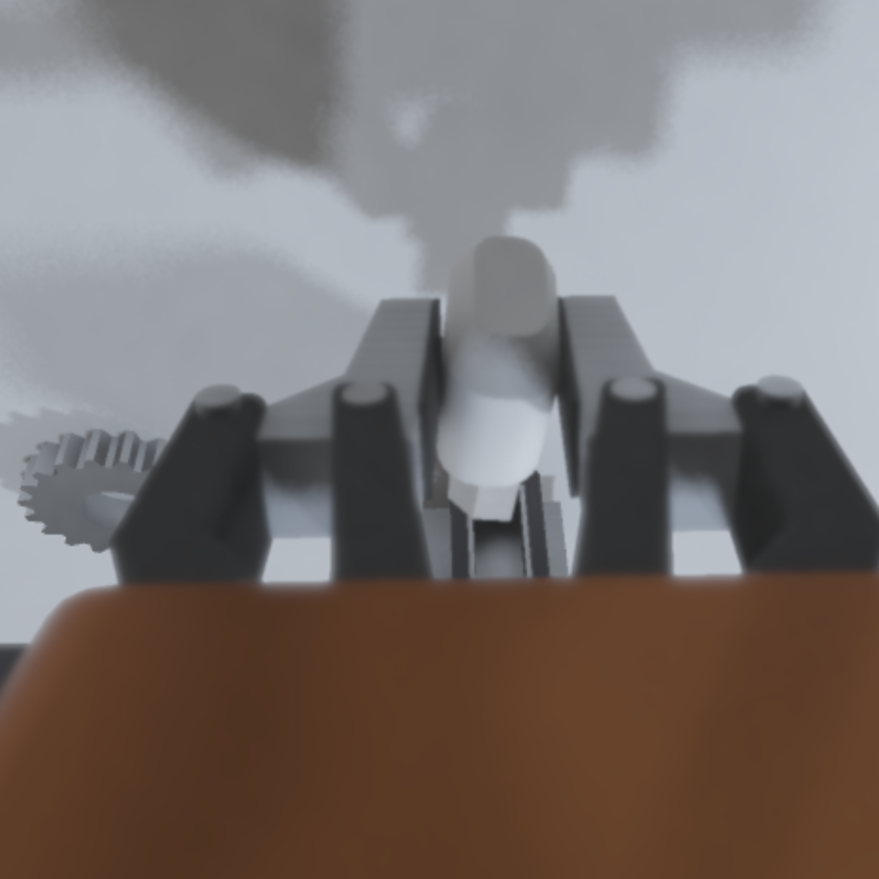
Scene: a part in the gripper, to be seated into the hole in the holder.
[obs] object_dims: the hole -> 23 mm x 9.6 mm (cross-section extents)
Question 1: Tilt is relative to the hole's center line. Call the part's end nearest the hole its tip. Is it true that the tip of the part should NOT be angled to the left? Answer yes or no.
yes
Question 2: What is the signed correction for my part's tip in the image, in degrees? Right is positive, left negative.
8°
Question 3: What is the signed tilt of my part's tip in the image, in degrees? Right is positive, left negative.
-8°
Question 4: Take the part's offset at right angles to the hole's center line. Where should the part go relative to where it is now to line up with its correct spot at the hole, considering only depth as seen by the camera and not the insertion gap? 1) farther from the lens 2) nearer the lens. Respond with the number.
1
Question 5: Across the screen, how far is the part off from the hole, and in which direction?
2.9 mm to the left
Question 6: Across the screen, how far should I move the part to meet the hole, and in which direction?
2.9 mm to the right
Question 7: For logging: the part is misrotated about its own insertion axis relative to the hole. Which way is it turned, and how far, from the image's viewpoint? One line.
clockwise 3 degrees
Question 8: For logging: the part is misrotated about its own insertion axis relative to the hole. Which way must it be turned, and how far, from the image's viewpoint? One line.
counterclockwise 3 degrees
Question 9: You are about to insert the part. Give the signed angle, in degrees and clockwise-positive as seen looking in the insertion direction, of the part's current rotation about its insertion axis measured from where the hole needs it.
+3°
